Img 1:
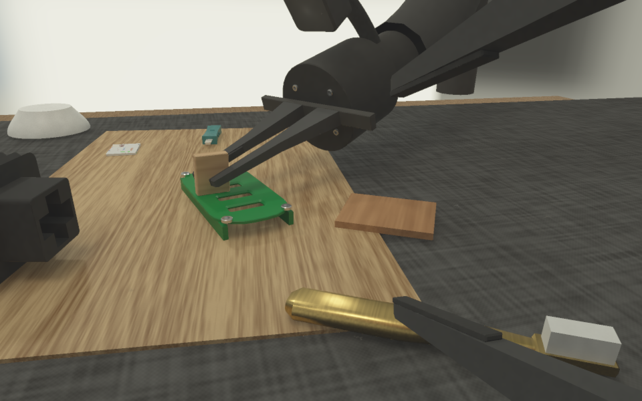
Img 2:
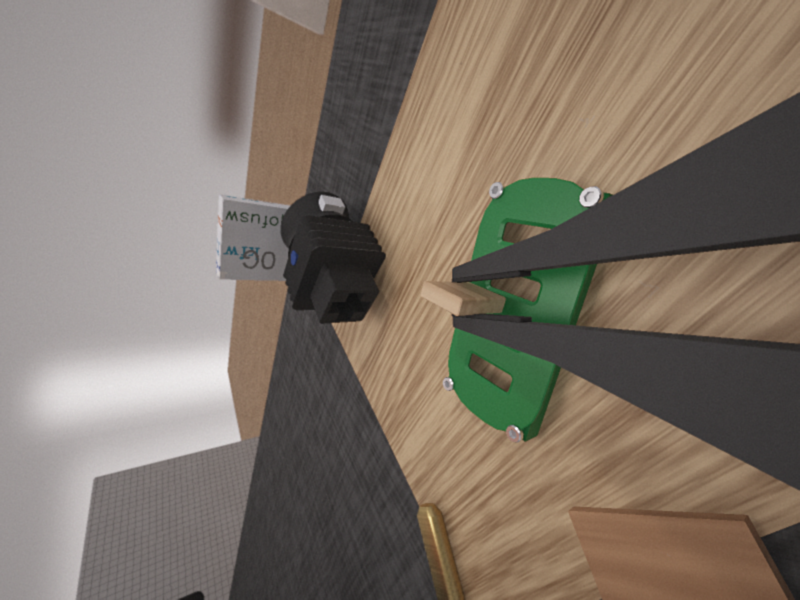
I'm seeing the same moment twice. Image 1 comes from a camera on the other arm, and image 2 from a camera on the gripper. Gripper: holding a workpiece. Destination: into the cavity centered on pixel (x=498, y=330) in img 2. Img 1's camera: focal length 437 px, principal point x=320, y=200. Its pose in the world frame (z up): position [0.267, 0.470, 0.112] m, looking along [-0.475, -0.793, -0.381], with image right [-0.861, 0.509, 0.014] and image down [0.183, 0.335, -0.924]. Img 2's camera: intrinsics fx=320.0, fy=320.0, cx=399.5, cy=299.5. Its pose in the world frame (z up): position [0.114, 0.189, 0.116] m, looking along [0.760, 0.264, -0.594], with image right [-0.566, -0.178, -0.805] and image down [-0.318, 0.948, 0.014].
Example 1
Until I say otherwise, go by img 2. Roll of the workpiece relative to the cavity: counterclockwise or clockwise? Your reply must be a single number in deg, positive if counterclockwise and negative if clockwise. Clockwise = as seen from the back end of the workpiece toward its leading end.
-2

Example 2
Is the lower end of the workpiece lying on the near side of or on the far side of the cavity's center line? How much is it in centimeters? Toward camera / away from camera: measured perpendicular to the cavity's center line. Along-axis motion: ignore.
far side, 0.58 cm

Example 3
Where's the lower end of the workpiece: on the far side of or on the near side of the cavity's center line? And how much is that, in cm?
far side, 0.58 cm

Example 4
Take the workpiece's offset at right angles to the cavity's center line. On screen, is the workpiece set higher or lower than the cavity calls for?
higher

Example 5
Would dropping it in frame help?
Yes

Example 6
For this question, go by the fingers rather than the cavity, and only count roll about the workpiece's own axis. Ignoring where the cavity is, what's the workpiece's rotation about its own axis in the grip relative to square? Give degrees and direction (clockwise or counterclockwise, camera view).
21° clockwise

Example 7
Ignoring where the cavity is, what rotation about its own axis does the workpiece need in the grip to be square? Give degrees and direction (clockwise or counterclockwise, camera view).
21° counterclockwise
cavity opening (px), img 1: x=235, y=195
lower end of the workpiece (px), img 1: x=213, y=192
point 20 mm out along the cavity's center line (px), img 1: x=233, y=164
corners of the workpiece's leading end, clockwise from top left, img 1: x=196, y=193, x=226, y=188, x=229, y=191, x=198, y=196
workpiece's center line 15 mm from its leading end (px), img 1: x=211, y=169
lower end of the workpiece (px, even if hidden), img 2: x=483, y=296
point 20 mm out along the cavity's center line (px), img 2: x=463, y=334
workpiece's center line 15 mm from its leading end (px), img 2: x=458, y=297
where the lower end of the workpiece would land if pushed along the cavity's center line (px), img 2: x=484, y=296
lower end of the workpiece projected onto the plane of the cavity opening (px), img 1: x=213, y=192
